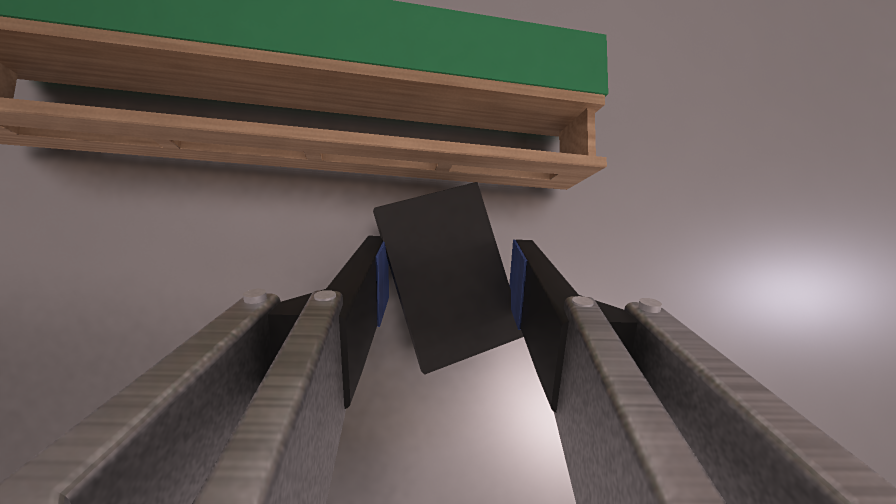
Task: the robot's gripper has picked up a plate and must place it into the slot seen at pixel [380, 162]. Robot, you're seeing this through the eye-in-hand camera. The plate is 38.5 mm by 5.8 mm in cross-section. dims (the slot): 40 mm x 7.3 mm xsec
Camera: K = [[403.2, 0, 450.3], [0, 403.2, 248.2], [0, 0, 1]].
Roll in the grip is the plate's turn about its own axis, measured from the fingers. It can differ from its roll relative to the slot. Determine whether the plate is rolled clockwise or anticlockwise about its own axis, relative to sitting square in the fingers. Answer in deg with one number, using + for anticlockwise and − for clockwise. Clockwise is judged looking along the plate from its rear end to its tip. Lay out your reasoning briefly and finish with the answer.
Across its tip, its midline runs from (373, 209) to (474, 183)
Square in the fingers, that would run from (374, 211) to (477, 180)
So it's rolled about 14° clockwise
So: -14
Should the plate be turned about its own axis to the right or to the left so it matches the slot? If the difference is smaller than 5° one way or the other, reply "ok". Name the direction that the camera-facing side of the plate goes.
ok
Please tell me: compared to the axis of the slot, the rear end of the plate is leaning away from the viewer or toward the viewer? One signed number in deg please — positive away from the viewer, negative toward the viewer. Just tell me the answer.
4
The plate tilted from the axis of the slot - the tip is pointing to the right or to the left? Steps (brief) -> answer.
Tip at (425, 195)
50 mm back along its center line: (466, 330)
If it were straight, that would be at (421, 338)
The difference has a component of 46.3 px to the right
At about 2.86 px/mm, that's 46.3 / 2.86 = 16.2 mm
Its rear end leans asin(16.2 / 50) = 19° that way, so its tip points to the left
So: Left
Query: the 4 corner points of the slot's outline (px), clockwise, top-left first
(320, 153), (438, 163), (435, 170), (322, 160)
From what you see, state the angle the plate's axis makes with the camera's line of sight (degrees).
80
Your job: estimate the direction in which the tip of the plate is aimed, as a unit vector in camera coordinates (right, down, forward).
[-0.29, -0.96, 0.03]
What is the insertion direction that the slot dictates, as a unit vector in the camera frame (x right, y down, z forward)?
[0.02, -0.99, 0.13]
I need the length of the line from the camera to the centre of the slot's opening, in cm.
14.7 cm
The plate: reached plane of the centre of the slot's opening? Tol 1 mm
No
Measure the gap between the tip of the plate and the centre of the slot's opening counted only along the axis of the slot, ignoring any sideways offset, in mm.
10.9
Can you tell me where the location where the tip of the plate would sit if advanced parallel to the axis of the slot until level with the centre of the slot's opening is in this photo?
(426, 166)
